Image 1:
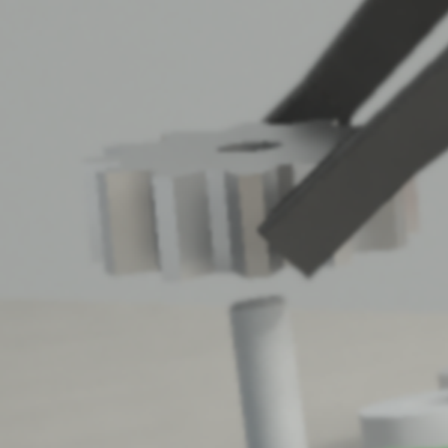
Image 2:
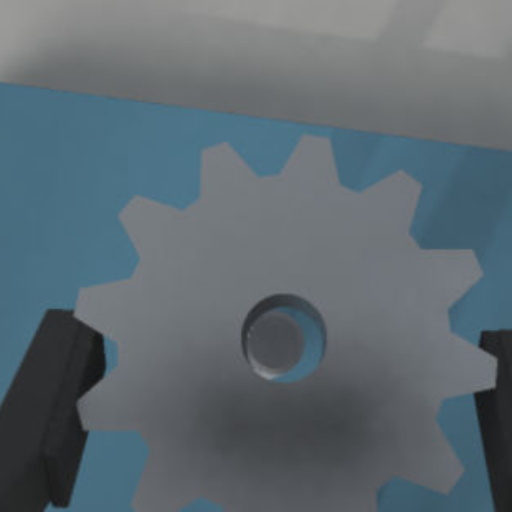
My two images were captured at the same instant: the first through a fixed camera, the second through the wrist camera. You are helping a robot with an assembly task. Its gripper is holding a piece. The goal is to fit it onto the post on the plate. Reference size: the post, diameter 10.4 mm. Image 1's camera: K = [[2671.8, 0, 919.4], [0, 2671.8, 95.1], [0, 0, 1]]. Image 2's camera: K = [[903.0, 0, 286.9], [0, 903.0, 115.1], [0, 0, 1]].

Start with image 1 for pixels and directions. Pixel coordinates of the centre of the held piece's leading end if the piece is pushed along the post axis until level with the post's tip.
(265, 298)
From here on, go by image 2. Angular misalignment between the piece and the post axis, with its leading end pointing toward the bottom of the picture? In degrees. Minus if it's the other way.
-1
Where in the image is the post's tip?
(273, 342)
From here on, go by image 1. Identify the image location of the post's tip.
(257, 299)
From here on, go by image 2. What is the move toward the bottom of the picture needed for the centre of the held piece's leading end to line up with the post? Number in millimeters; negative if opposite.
-1.4
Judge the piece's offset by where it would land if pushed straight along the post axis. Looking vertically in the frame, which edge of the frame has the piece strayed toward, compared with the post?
The bottom edge
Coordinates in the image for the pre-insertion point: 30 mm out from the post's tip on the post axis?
(300, 321)
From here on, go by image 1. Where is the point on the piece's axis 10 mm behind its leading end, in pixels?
(253, 190)
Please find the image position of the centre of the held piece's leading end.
(258, 245)
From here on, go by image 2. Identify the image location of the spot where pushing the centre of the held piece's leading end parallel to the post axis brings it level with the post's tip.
(276, 351)
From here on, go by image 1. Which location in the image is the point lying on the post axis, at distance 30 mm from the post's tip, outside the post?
(235, 133)
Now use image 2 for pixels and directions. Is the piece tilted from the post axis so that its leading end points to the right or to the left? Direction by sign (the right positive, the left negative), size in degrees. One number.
+8
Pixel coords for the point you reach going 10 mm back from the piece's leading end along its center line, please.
(284, 341)
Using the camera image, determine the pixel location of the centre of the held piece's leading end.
(284, 345)
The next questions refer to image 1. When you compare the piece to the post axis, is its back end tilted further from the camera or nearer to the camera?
Nearer
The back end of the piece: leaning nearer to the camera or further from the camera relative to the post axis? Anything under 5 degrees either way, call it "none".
Nearer
